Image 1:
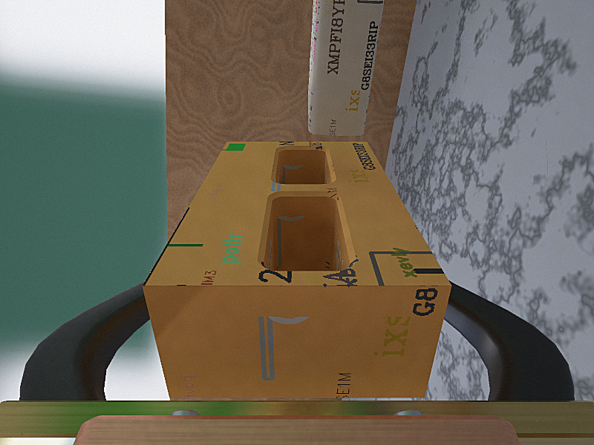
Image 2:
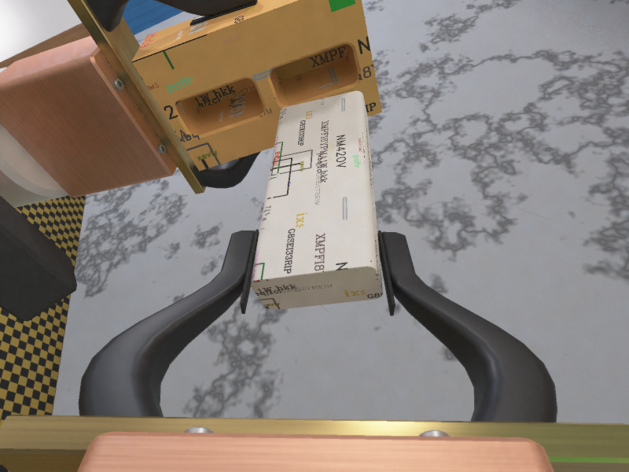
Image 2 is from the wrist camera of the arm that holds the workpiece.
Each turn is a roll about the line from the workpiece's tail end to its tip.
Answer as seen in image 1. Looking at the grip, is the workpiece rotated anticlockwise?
Yes
